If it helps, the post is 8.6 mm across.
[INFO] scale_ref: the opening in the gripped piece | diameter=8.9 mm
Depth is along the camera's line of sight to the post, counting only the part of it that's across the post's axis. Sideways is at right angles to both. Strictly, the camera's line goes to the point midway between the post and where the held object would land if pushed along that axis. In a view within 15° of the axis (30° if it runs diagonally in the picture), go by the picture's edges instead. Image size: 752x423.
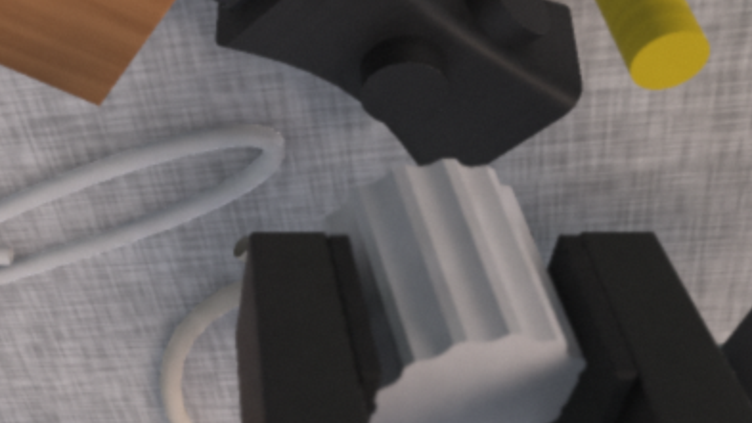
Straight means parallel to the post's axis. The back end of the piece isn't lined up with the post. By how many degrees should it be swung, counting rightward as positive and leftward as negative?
-2°

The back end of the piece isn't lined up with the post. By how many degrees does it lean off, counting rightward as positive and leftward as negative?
+2°

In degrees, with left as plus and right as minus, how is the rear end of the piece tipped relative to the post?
-2°

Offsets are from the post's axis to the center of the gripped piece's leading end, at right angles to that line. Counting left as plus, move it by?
-31 mm

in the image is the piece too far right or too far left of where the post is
too far left

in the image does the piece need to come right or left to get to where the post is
right

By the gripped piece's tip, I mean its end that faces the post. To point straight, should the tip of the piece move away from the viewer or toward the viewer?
away

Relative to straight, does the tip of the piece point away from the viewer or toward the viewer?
toward

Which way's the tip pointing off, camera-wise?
Toward the camera.
